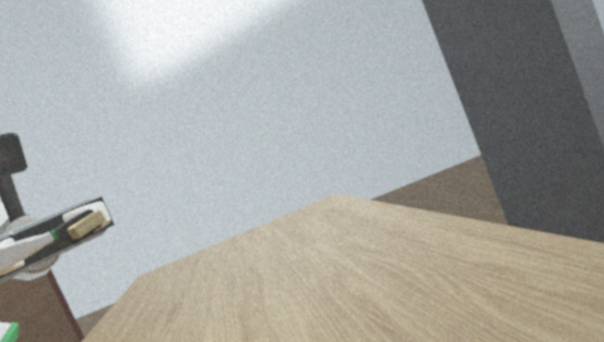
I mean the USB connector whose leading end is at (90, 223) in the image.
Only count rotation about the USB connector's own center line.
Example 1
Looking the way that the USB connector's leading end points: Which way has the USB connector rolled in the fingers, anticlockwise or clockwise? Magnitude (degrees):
9° clockwise
